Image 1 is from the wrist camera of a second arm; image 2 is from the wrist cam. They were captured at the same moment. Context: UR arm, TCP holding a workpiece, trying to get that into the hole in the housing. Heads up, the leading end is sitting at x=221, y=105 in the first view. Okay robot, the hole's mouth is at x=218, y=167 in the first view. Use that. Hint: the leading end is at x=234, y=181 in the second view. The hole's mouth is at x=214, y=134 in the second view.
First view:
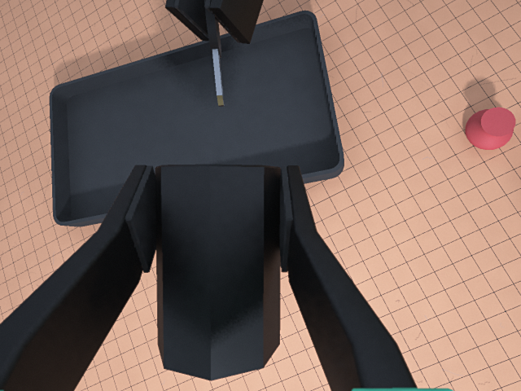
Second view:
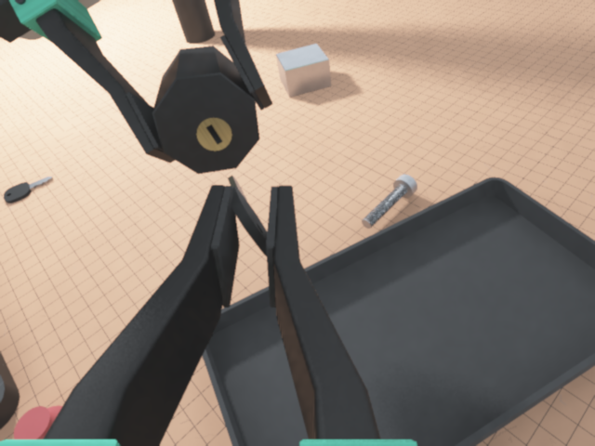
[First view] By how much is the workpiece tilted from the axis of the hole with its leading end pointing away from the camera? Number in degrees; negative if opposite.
-1
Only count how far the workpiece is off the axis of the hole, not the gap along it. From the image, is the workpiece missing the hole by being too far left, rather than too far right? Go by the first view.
No
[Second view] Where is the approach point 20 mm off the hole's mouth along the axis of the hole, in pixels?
x=217, y=154
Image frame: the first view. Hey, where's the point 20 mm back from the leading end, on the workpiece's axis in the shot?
x=215, y=51
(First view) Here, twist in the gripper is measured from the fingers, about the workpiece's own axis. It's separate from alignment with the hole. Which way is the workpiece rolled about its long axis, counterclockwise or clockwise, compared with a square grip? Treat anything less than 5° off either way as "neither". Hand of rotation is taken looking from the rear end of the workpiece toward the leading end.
counterclockwise
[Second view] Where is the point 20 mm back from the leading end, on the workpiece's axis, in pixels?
x=244, y=206
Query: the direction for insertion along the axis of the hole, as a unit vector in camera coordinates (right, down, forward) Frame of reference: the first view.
[0.00, 1.00, 0.06]
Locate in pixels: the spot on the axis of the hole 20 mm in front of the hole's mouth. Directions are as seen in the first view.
x=218, y=108
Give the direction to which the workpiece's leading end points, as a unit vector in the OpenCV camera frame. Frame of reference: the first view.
[0.09, 0.99, 0.05]
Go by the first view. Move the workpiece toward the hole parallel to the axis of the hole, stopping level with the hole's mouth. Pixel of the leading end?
x=221, y=167
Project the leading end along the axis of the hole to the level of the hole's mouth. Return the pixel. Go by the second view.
x=229, y=156
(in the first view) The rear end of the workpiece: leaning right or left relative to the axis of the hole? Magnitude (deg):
5° left
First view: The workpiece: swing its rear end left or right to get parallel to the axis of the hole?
right
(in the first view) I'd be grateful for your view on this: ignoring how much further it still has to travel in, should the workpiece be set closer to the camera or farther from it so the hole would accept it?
closer
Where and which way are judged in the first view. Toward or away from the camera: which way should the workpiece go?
Toward the camera
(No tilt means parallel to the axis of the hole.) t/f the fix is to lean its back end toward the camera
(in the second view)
false
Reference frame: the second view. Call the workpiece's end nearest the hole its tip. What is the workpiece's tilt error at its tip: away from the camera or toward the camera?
The tip is off by 2° away from the camera.
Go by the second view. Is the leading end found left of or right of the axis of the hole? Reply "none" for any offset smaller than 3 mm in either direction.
right
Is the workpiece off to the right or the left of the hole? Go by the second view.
It's off to the right.
